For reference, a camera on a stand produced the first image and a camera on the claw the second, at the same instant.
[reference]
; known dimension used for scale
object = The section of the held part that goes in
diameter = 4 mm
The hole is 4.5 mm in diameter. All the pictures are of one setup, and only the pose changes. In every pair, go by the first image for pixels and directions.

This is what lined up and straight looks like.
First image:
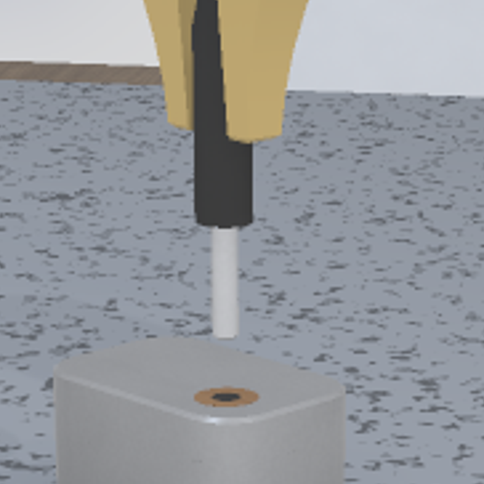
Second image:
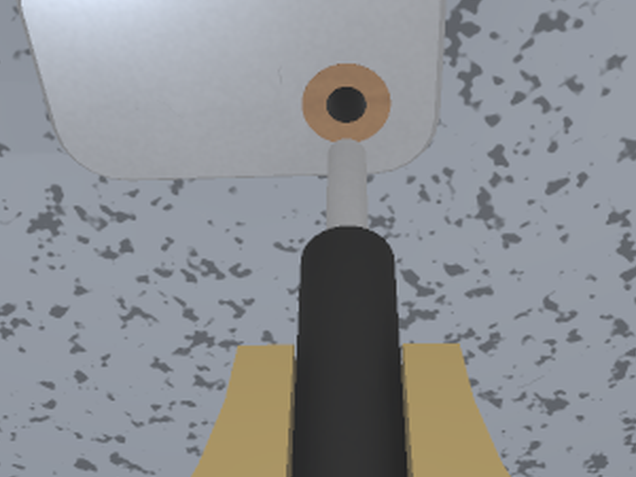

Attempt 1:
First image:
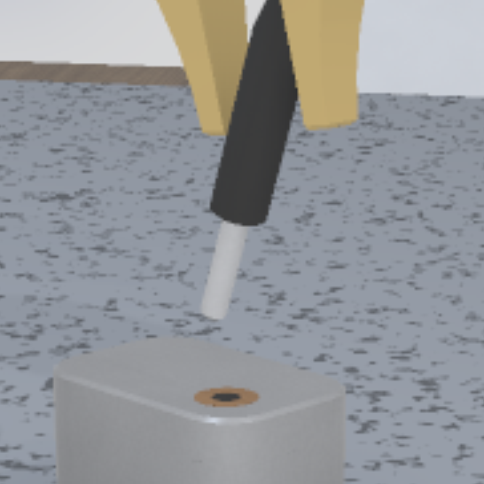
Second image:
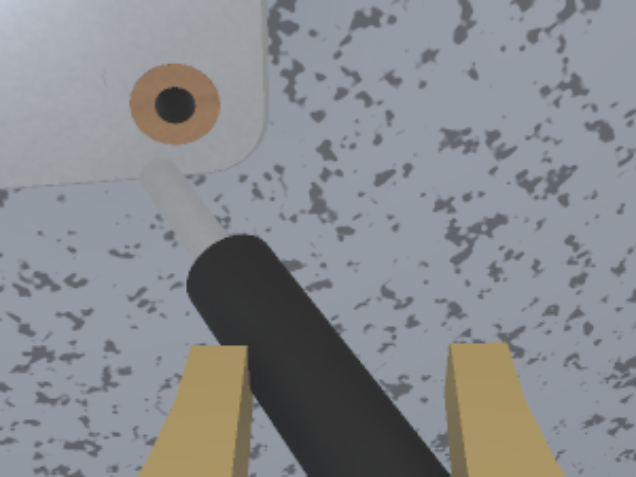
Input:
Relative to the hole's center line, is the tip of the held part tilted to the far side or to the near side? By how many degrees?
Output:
14° to the far side
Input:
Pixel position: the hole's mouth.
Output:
(226, 397)
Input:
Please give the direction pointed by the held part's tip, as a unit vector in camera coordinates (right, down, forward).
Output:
[-0.29, 0.83, 0.49]
